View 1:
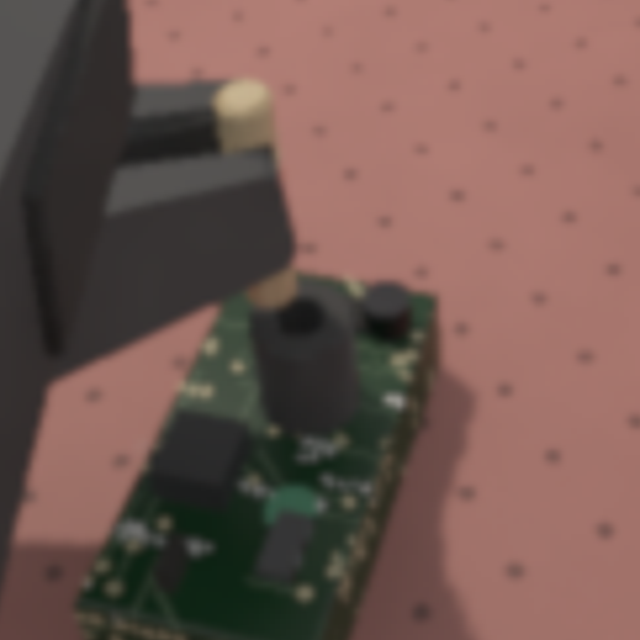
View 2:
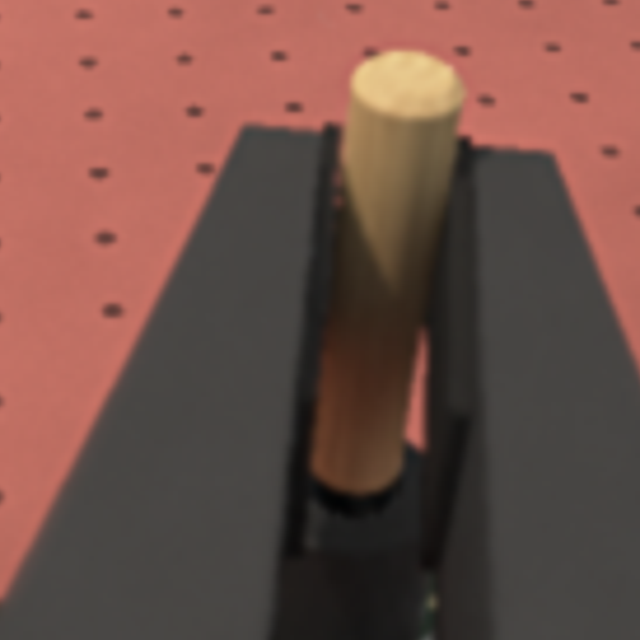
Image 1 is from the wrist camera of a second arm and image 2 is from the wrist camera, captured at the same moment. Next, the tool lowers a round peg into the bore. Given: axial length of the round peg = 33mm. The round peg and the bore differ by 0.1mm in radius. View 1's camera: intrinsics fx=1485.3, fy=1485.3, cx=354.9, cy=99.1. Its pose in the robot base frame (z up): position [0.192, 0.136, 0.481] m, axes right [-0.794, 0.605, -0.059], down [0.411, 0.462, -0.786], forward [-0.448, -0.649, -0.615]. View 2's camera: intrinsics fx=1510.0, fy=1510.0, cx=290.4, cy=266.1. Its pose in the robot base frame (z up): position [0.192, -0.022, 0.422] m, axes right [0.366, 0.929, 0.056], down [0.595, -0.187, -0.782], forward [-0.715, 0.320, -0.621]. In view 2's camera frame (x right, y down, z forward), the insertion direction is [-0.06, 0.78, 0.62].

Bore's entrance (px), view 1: (300, 316)
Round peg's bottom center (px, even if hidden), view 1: (272, 291)
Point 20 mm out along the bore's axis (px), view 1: (287, 204)
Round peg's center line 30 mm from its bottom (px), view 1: (245, 115)
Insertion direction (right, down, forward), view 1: [0.06, 0.79, 0.62]
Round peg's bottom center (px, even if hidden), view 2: (353, 465)
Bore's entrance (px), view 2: (352, 482)
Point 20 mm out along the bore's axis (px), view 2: (376, 279)
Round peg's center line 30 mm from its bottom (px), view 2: (403, 120)
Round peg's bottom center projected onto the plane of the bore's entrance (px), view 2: (348, 513)
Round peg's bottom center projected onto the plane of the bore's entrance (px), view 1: (276, 319)
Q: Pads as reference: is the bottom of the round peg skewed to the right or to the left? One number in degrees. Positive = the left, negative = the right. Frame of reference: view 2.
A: 0.9
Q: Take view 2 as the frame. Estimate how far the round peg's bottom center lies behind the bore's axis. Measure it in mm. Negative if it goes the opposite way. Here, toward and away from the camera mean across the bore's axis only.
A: -3.2
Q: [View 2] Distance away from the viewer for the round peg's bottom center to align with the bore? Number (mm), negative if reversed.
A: 3.2
